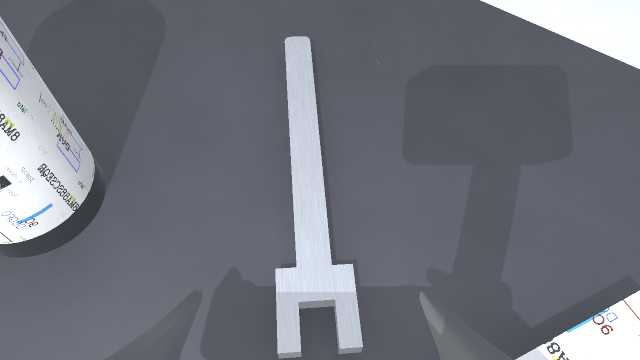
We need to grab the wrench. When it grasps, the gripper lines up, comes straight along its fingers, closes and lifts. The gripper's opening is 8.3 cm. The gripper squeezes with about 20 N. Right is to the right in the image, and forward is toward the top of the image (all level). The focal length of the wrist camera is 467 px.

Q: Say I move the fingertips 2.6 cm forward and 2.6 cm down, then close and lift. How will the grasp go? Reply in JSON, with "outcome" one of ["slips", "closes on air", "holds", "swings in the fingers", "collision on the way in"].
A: {"outcome": "holds"}

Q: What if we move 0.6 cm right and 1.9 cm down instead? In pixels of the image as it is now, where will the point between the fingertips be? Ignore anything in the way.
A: (324, 311)

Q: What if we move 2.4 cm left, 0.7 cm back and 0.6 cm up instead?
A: (245, 308)

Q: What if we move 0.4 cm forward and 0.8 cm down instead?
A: (312, 291)
